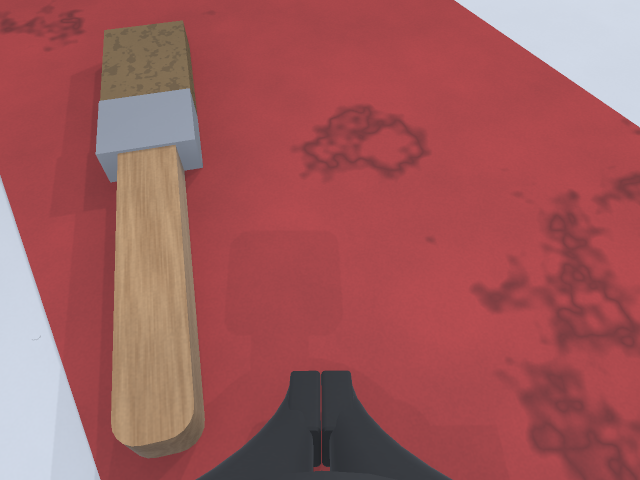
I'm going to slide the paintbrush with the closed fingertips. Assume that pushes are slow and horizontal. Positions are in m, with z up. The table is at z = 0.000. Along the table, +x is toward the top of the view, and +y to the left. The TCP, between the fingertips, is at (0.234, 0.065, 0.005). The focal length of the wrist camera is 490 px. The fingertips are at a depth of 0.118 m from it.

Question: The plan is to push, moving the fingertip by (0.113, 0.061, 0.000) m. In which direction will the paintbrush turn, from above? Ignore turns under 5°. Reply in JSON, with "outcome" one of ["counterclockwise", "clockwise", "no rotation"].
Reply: {"outcome": "counterclockwise"}
